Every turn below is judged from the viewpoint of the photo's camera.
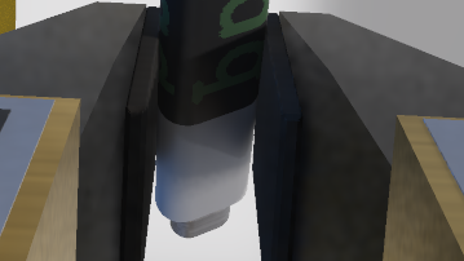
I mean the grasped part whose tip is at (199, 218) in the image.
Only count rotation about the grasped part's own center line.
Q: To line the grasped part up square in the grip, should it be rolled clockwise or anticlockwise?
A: Clockwise
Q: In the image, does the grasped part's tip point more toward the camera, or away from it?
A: Away
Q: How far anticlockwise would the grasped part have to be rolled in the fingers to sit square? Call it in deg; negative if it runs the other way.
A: -28
